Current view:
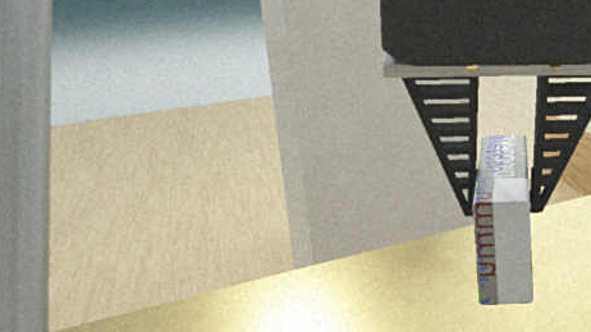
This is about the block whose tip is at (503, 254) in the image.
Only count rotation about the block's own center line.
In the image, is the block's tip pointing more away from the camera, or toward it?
toward

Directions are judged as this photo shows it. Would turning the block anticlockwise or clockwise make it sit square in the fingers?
clockwise

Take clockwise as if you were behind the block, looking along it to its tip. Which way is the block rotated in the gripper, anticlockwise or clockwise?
clockwise

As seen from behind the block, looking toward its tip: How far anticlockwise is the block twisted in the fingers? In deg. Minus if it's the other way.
-4

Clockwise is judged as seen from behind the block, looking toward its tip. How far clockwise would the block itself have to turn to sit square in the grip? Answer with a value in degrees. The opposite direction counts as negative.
-4
